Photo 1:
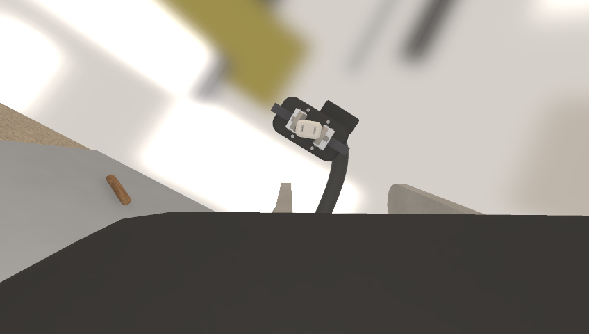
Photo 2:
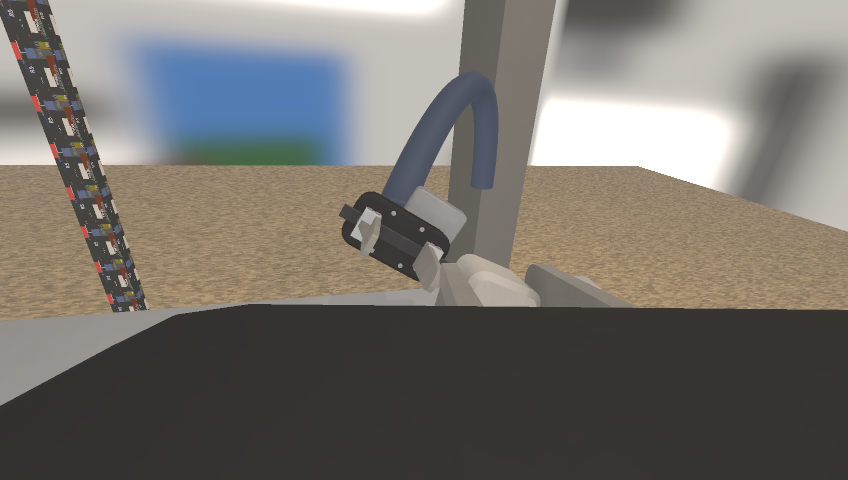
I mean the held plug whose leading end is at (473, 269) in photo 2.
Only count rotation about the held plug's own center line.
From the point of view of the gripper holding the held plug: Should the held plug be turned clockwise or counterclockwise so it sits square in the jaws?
counterclockwise
